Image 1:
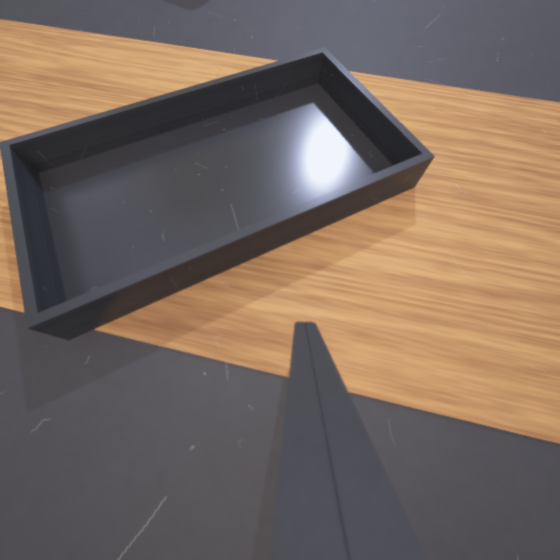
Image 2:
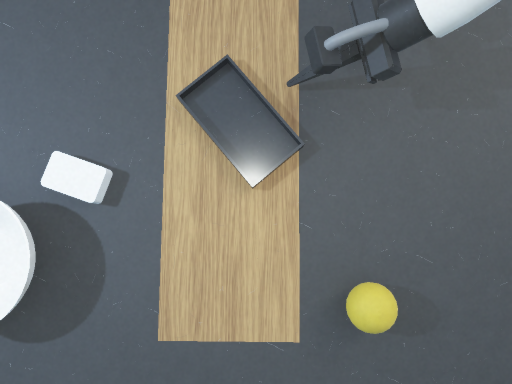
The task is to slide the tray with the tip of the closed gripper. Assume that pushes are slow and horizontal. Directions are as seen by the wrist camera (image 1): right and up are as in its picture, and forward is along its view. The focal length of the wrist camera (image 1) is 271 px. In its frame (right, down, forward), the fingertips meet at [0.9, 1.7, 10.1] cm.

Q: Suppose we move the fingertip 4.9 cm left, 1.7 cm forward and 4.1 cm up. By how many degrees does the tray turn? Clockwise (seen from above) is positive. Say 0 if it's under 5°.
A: 12
